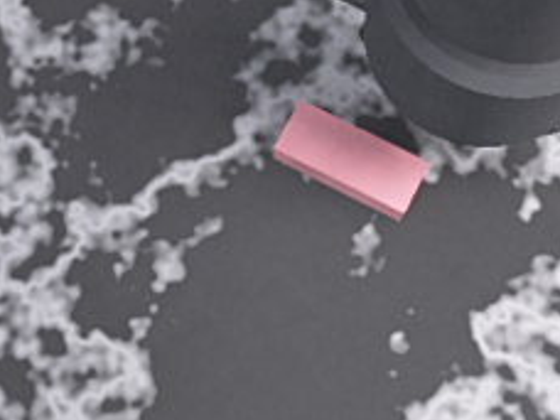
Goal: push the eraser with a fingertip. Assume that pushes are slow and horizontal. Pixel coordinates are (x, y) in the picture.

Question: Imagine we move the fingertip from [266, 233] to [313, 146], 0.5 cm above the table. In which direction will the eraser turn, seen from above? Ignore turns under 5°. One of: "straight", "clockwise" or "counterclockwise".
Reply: clockwise

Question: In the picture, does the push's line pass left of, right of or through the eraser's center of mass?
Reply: Left of it

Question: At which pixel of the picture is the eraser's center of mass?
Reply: [350, 160]
